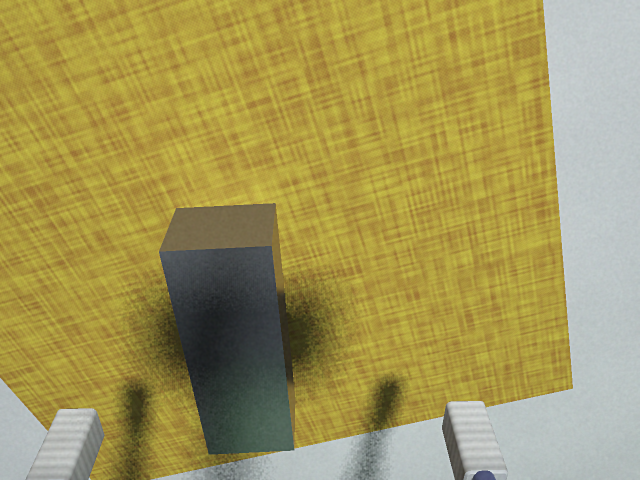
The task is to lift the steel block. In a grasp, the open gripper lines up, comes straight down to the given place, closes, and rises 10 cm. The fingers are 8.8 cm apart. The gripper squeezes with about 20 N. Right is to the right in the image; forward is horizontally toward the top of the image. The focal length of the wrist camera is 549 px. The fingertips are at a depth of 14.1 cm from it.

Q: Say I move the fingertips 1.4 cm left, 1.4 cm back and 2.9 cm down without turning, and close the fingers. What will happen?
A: The fingers miss it, and close on air.

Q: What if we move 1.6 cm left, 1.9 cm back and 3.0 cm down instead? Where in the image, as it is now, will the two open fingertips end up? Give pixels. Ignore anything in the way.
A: (93, 386) and (367, 381)
